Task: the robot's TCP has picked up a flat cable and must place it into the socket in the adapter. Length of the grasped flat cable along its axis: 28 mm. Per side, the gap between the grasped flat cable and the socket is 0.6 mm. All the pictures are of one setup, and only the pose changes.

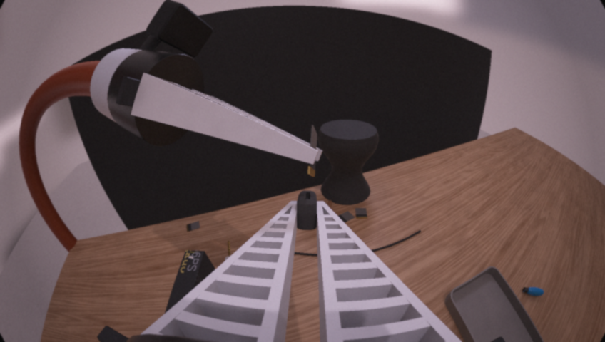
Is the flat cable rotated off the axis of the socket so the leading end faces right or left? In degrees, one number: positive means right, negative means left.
-4

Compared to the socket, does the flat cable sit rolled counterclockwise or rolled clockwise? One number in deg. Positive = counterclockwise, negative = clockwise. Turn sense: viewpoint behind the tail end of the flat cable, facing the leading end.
-9

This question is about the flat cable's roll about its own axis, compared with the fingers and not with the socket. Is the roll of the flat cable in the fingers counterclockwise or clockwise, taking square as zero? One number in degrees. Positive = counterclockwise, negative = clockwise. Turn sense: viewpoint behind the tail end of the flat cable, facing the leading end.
-1

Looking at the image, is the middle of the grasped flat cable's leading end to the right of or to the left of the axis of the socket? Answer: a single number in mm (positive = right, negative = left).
2.0
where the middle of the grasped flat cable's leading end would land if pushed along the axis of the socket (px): (311, 196)
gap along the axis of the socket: 13.0 mm

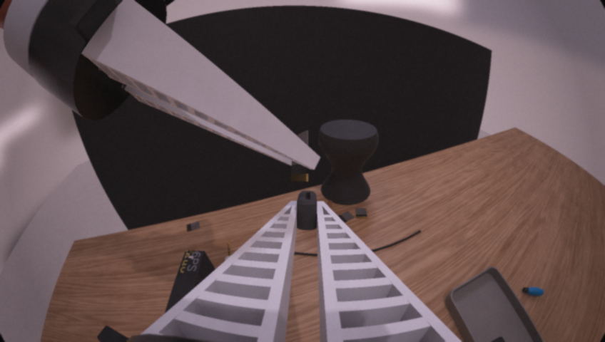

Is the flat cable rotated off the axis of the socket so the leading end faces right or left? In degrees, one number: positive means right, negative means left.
0

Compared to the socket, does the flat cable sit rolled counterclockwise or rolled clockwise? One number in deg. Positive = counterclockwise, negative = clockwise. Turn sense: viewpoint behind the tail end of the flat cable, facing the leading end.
27

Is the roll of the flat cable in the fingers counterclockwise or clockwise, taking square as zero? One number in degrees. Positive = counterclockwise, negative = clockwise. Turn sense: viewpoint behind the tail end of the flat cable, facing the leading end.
0

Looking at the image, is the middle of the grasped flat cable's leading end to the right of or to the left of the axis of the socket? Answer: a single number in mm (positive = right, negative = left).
-5.4
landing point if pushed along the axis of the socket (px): (298, 198)
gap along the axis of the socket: 9.9 mm

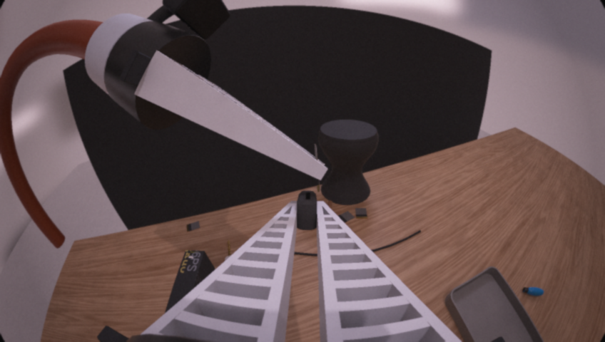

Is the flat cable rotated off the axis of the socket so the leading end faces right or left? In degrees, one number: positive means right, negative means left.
5

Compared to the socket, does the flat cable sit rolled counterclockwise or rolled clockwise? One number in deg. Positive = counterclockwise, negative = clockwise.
-3

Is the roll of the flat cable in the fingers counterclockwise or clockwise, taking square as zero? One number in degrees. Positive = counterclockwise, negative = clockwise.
-3

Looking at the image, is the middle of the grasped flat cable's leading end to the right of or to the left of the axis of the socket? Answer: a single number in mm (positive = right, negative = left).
6.7
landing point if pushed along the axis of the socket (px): (318, 194)
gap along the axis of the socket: 3.3 mm

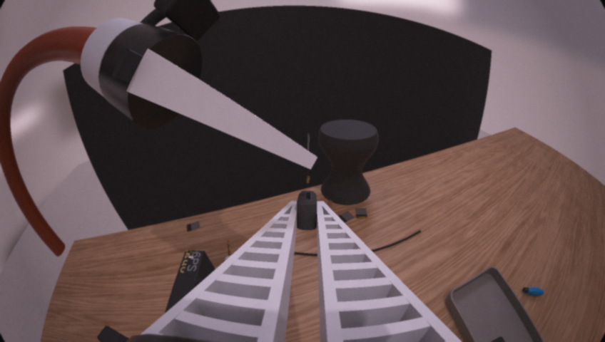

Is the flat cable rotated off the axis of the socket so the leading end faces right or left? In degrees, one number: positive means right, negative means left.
0

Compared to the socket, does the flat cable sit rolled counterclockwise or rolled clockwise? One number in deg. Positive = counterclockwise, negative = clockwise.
0

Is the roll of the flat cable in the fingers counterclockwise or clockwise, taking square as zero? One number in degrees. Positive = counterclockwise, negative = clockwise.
0

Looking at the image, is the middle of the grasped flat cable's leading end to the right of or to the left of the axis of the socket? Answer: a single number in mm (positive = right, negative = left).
0.0
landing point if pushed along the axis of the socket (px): (307, 195)
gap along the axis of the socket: 9.3 mm

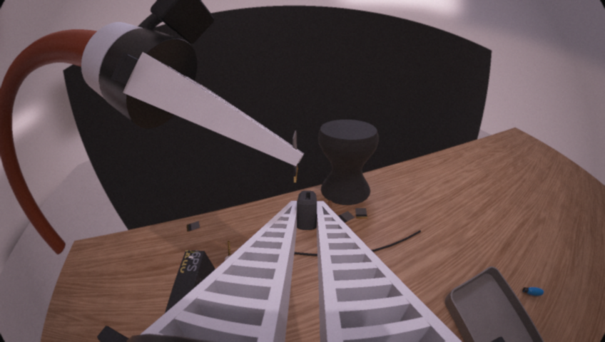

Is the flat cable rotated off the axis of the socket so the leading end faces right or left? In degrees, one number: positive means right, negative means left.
2

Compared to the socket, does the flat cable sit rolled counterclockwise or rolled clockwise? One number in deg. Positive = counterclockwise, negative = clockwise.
0

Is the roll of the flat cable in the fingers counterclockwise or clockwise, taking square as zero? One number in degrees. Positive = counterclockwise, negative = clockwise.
0

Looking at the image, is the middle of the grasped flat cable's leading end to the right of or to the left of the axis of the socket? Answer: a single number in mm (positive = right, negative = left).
-7.8
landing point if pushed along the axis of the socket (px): (295, 192)
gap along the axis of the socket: 11.2 mm
